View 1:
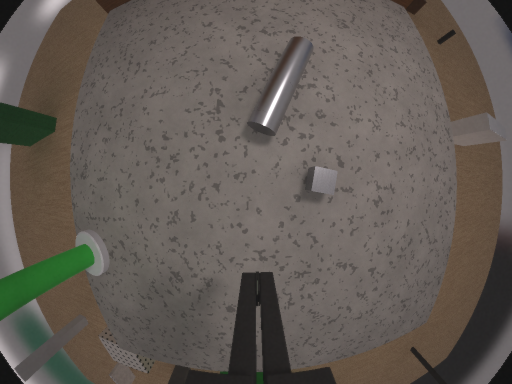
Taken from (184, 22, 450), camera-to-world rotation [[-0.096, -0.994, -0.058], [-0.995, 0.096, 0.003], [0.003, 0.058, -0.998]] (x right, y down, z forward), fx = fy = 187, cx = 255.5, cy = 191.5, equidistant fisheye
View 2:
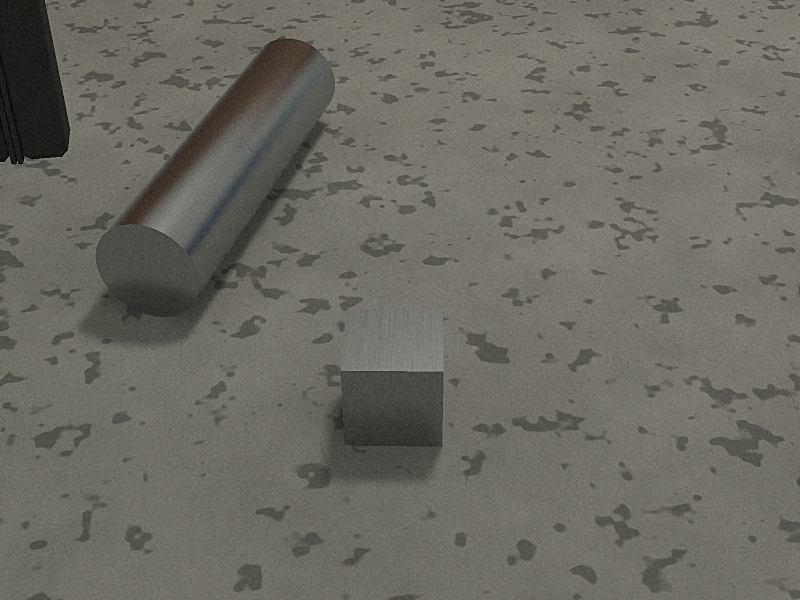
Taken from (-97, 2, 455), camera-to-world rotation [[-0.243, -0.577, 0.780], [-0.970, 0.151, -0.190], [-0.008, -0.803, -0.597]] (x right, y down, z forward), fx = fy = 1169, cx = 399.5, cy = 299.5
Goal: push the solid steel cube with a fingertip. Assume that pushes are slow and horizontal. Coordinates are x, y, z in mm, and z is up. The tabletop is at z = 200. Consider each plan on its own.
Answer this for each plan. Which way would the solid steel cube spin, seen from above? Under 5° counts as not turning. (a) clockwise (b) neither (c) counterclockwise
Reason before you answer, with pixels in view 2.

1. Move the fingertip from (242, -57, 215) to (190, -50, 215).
Center of mass: (393, 377)
Path: (333, 266) to (343, 359)
Looking along the push, its line passes 15 mm right of the center of mass.
Pushing on the right turns it counterclockwise.
Answer: c

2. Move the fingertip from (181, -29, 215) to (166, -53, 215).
Center of mass: (393, 377)
Path: (285, 387) to (370, 406)
Looking along the push, its line passes 16 mm right of the center of mass.
Pushing on the right turns it counterclockwise.
Answer: c

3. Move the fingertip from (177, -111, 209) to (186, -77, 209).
Center of mass: (393, 377)
Path: (536, 367) to (430, 366)
Looking along the push, its line passes 13 mm right of the center of mass.
Pushing on the right turns it counterclockwise.
Answer: c

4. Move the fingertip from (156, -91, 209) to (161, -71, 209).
Center of mass: (393, 377)
Path: (499, 422) to (432, 421)
Looking along the push, its line passes 14 mm left of the center of mass.
Pushing on the left turns it clockwise.
Answer: a

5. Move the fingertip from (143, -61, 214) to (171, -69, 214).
Center of mass: (393, 377)
Path: (415, 454) to (416, 391)
Looking along the push, its line passes 7 mm right of the center of mass.
Pushing on the right turns it counterclockwise.
Answer: c

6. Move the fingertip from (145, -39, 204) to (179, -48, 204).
Center of mass: (393, 377)
Path: (340, 487) to (346, 408)
Looking along the push, its line passes 15 mm left of the center of mass.
Pushing on the left turns it clockwise.
Answer: a
